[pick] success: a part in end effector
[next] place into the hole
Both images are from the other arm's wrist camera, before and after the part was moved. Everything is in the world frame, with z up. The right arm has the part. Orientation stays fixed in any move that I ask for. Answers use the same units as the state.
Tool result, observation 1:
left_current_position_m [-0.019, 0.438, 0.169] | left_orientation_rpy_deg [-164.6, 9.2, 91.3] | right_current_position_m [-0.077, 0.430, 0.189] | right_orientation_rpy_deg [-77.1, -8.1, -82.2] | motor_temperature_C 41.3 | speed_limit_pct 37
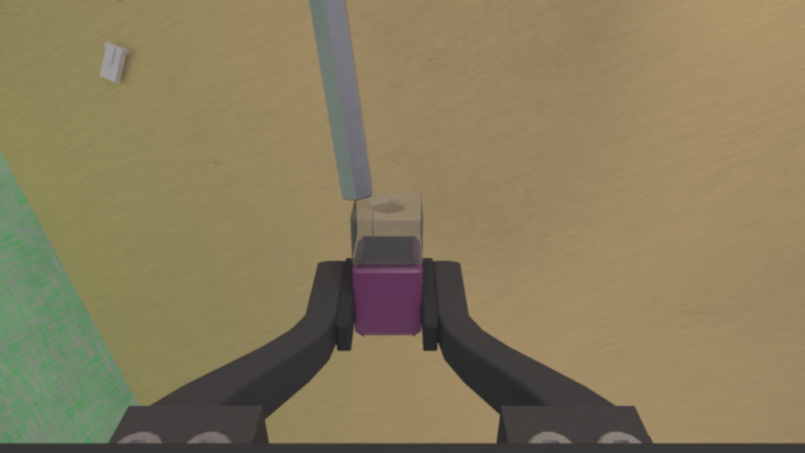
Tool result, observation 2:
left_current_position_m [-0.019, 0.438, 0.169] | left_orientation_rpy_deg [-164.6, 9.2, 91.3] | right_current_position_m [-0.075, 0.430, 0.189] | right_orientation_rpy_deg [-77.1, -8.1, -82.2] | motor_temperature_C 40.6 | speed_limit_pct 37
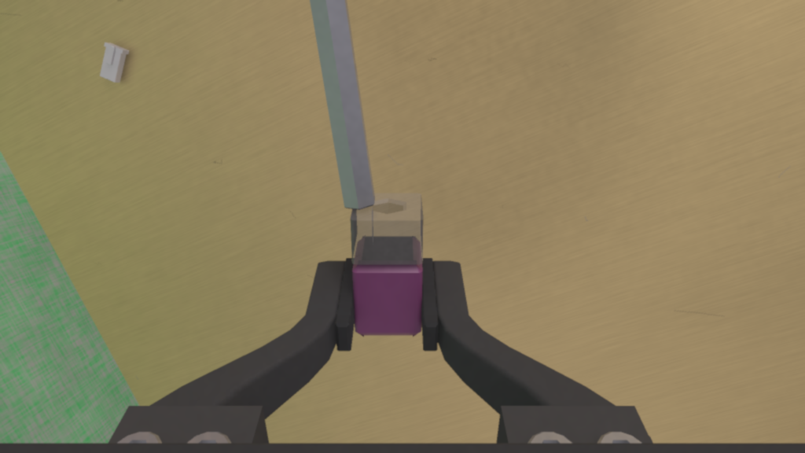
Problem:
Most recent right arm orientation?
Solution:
[-77.1, -8.1, -82.2]

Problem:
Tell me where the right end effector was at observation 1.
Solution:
[-0.077, 0.430, 0.189]

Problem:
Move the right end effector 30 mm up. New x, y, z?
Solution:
[-0.075, 0.430, 0.219]
